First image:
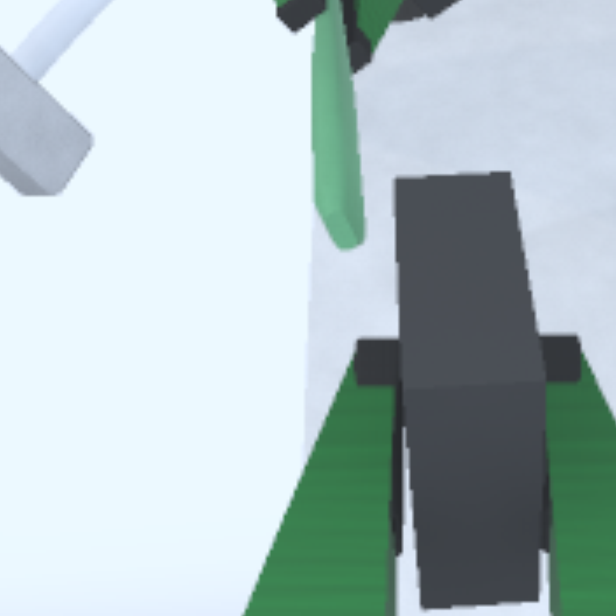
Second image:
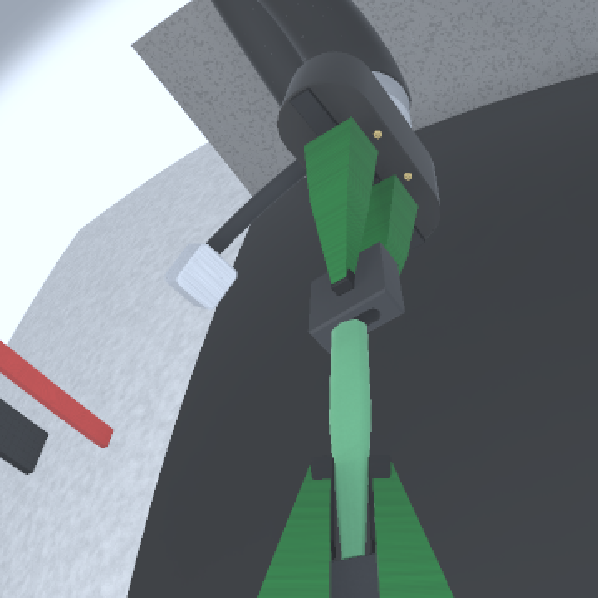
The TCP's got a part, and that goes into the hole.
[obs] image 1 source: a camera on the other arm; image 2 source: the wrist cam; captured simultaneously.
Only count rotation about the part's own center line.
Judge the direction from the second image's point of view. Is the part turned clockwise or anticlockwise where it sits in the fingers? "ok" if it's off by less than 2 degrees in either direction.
anticlockwise
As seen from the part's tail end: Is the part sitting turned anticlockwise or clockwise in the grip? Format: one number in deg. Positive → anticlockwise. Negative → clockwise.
17
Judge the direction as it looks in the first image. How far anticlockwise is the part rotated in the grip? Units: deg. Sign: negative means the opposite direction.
-17
